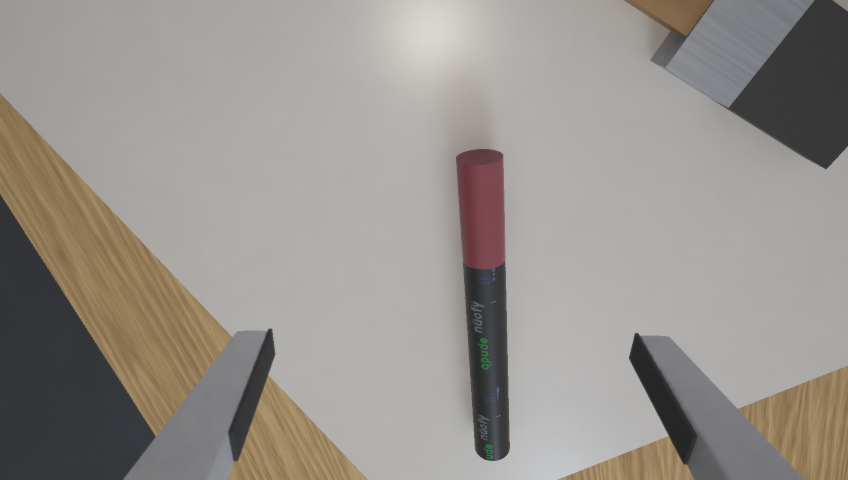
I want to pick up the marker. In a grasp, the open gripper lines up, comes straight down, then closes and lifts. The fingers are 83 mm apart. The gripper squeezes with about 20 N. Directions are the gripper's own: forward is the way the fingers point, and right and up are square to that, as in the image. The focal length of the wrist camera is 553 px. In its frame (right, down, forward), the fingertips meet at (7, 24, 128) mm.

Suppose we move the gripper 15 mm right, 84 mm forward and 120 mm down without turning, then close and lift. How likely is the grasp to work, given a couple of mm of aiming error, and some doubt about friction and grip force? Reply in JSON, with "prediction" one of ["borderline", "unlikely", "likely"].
{"prediction": "likely"}

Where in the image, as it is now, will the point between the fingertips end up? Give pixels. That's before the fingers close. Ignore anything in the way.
(463, 436)

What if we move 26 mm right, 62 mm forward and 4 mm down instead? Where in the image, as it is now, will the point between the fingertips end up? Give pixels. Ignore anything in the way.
(519, 237)

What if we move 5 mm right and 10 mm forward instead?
(469, 318)
